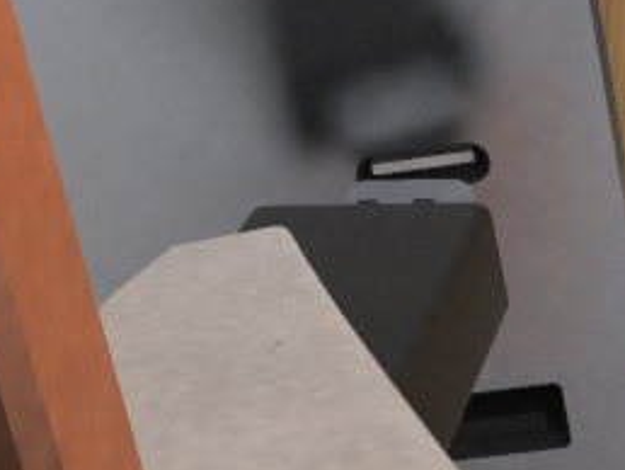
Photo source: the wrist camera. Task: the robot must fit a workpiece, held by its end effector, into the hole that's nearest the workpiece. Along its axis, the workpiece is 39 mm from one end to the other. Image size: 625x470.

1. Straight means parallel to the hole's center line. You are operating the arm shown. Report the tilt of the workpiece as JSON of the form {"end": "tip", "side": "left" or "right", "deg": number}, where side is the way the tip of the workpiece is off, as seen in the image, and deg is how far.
{"end": "tip", "side": "right", "deg": 16}
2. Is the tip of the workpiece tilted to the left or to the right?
The tip is tilted to the right.
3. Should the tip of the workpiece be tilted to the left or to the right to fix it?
The tip should be tilted to the left.
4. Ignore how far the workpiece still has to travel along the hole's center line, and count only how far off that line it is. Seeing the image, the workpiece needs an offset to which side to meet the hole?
The right
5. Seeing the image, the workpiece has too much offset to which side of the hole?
The left
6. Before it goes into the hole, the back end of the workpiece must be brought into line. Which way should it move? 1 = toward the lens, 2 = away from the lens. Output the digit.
2
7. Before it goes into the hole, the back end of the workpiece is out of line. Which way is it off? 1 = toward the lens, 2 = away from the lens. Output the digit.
1
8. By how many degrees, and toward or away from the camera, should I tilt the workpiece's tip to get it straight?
2 degrees, toward the camera.
